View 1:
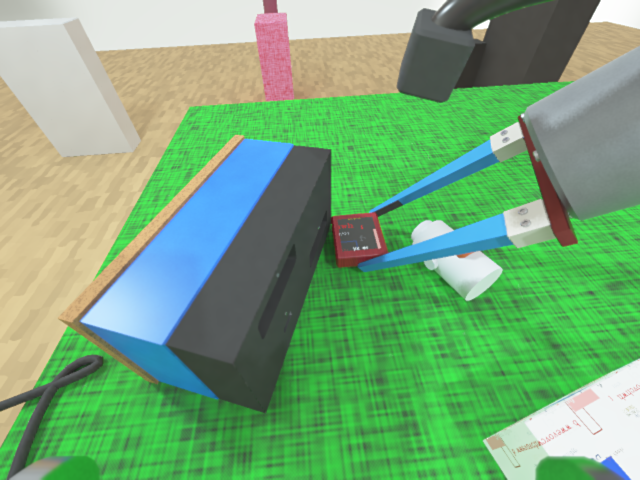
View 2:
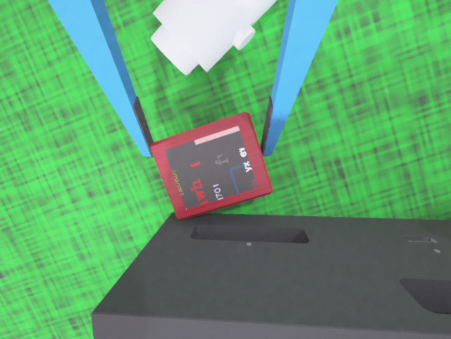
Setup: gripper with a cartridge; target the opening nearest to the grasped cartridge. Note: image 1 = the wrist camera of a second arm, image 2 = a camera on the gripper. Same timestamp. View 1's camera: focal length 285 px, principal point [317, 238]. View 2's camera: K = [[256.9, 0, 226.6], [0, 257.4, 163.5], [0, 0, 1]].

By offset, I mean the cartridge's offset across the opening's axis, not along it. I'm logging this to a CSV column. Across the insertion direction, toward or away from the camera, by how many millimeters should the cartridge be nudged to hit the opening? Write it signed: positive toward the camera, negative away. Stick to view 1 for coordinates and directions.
17.5
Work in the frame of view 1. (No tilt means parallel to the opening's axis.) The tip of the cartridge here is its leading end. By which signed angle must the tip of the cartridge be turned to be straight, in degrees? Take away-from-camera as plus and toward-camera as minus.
+11°
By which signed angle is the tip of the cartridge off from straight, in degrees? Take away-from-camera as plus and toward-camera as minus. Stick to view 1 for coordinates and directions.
-11°
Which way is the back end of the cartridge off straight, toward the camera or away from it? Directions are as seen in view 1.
Away from the camera, by 11°.
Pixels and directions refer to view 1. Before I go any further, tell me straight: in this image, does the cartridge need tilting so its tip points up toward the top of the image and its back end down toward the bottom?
Yes
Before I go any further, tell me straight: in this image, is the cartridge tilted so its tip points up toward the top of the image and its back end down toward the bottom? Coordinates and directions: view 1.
No
